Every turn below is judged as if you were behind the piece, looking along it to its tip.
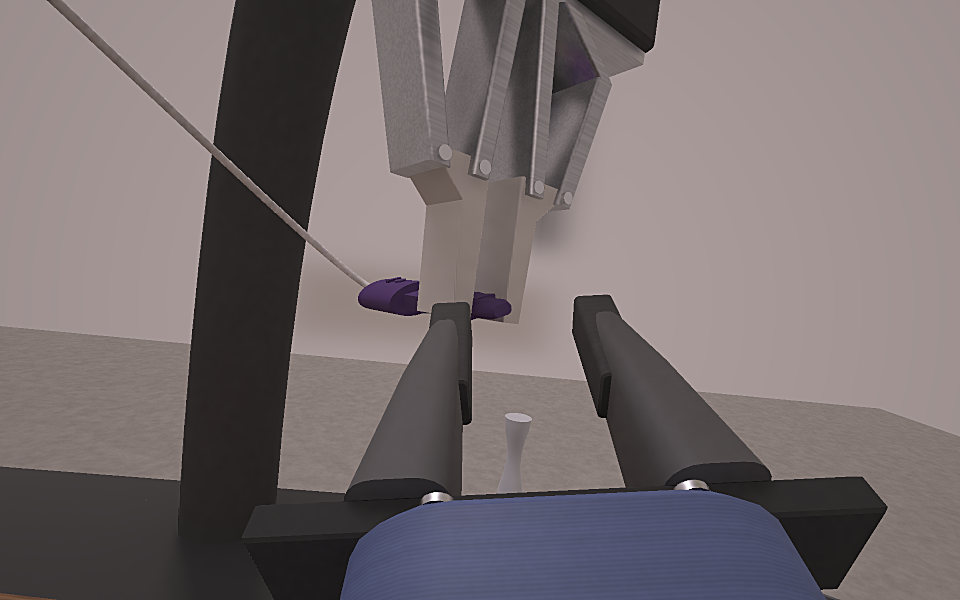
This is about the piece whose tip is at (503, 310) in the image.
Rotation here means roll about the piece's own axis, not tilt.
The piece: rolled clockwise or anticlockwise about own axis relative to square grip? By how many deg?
Clockwise, 20°
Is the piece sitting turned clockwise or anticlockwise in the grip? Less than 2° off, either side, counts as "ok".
Clockwise
